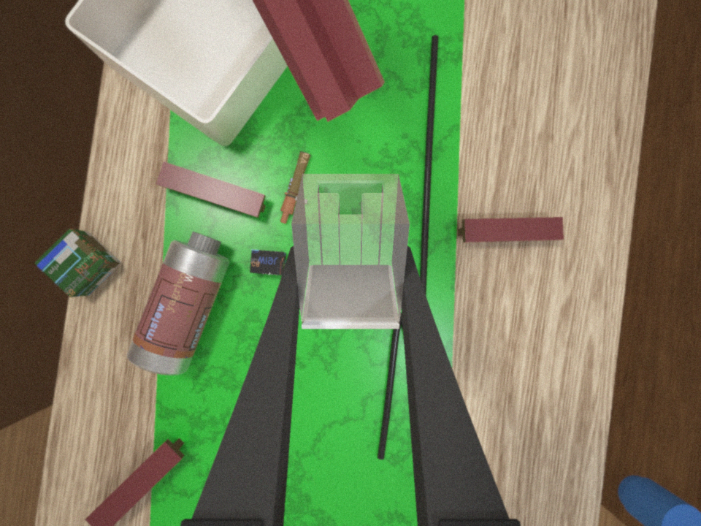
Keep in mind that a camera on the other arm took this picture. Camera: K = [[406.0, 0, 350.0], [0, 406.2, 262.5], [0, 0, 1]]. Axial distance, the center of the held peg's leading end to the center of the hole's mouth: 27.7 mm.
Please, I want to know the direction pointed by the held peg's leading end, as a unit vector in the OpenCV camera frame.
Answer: [0.46, 0.78, 0.41]
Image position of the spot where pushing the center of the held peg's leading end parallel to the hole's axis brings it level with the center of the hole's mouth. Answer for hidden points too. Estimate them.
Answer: (346, 199)
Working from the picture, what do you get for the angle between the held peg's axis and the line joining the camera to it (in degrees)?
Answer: 84.3
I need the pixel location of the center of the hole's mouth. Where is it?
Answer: (350, 196)
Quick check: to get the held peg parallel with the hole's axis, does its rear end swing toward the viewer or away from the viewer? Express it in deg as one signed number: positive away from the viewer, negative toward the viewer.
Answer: -9.3
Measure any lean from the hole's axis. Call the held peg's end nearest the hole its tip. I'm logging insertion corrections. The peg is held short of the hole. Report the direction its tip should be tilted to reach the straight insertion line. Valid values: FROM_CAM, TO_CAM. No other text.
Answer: FROM_CAM
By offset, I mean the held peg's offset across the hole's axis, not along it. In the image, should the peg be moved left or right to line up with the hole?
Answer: Right
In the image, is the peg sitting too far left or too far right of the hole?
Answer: Left
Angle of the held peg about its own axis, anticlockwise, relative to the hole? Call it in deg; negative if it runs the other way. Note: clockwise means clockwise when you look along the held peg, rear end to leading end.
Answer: -8.9
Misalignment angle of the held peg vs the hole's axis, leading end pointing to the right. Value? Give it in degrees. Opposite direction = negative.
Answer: +27.7
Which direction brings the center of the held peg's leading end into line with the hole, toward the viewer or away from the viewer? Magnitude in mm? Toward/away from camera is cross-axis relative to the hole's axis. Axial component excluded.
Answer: 2.1 mm away
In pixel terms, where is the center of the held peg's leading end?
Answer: (346, 106)
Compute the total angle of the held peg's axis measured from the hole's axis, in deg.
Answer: 29.1
